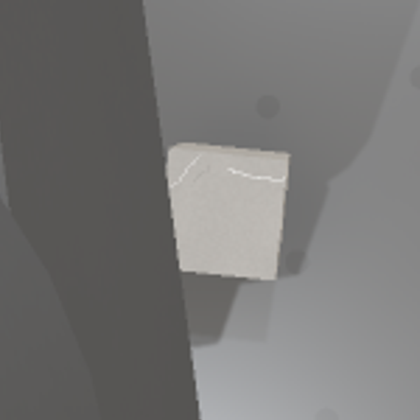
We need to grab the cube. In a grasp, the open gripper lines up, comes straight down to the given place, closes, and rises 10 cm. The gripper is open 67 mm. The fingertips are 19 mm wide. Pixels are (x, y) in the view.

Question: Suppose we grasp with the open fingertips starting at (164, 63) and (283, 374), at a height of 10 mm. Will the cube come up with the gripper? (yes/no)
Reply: yes
